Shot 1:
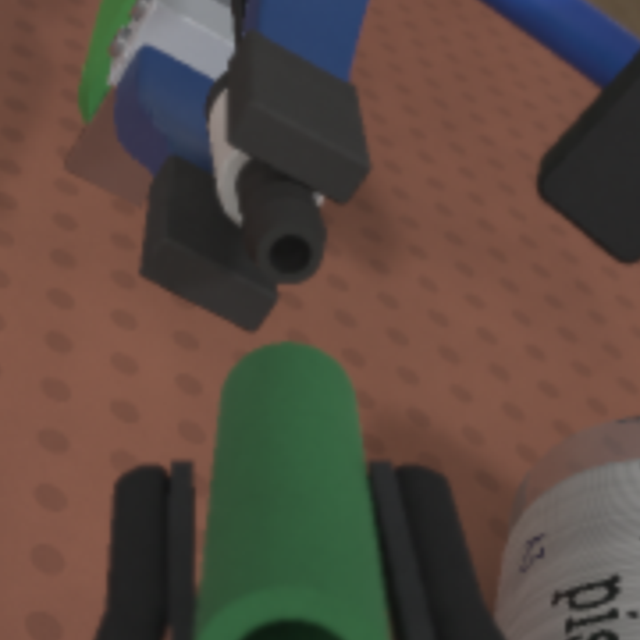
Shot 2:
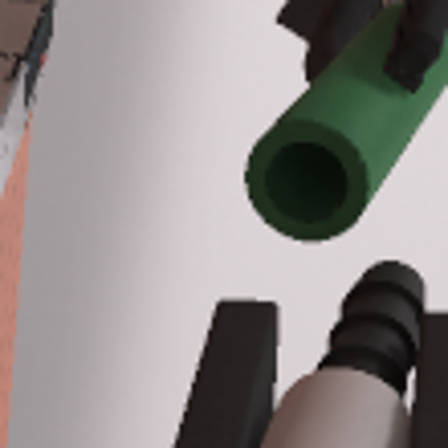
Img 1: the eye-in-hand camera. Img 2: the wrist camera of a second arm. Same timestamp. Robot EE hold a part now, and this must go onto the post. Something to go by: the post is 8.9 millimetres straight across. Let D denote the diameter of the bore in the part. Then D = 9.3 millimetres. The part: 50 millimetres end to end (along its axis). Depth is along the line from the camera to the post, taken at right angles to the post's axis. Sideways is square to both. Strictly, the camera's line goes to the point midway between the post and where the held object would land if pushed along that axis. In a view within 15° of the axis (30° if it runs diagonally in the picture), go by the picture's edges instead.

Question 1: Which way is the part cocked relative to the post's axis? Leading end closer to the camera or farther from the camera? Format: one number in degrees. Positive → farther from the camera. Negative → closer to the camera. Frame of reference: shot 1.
8
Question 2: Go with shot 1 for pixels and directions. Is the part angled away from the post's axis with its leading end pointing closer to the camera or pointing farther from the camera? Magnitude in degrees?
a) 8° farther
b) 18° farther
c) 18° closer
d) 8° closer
a
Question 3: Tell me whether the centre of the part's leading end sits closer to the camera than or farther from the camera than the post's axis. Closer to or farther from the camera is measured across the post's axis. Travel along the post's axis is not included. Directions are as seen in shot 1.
Farther
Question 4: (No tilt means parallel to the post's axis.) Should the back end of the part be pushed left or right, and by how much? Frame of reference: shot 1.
Right, 4°
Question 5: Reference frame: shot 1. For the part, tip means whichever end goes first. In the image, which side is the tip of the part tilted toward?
Right
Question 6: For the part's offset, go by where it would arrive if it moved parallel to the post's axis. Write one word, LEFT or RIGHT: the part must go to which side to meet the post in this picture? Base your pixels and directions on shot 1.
RIGHT
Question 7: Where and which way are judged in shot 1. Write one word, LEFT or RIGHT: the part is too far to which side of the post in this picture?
LEFT
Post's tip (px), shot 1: (290, 254)
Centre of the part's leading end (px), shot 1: (287, 405)
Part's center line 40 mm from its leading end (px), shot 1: (290, 606)
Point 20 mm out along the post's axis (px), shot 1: (311, 339)
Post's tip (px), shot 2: (392, 289)
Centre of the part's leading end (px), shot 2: (306, 182)
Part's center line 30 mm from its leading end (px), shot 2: (376, 94)
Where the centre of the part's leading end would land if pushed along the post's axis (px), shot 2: (285, 225)
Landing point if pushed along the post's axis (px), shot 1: (279, 367)
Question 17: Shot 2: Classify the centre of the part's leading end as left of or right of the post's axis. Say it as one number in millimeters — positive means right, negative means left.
-12.8
